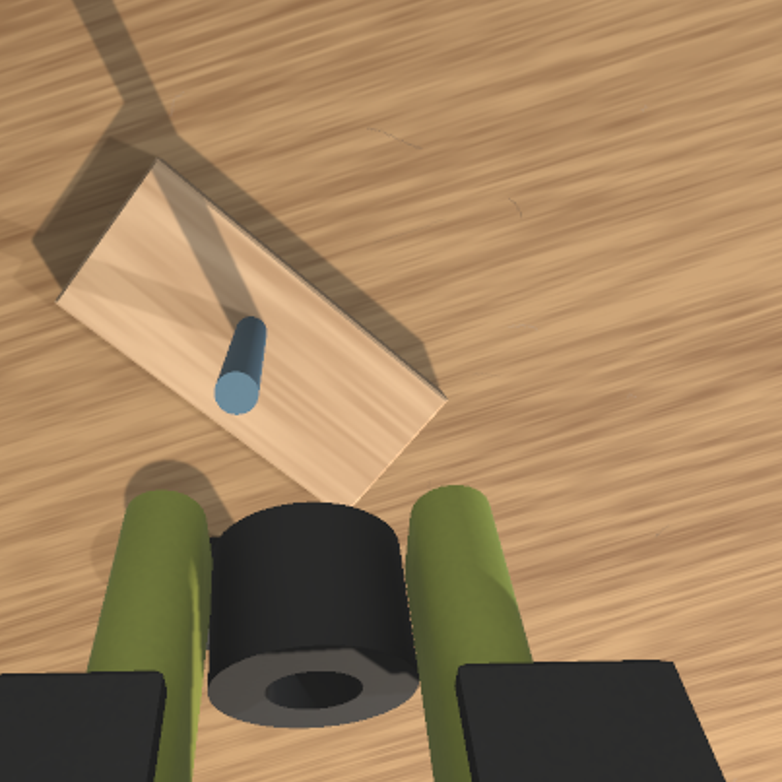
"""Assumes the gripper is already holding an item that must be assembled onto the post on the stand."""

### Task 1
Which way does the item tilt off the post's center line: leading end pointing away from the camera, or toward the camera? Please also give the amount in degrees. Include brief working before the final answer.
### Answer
Leading end at (306, 554)
10 mm back along its center line: (310, 624)
If it were straight, that would be at (308, 593)
The difference has a component of 37.5 px away from the camera
At about 7.26 px/mm, that's 37.5 / 7.26 = 5.2 mm
Its back end leans asin(5.2 / 10) = 31° that way, so its leading end points toward the camera
Answer: Toward, 31°
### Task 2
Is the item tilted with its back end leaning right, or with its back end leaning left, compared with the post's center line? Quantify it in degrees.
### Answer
Right, 4°
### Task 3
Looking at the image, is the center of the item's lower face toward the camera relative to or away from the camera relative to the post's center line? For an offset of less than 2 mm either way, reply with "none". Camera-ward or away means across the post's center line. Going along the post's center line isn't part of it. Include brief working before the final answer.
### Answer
Leading end at (306, 554), post at (236, 393)
Gap along the axis ≈ 34.5 mm
Pushed straight on, it lands at (301, 463)
Its miss has a component of 65.0 px away from the camera
Scale that way ≈ 5.57 px/mm
Offset = 65.0 / 5.57 = 11.7 mm
Answer: Away
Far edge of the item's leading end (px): (295, 599)
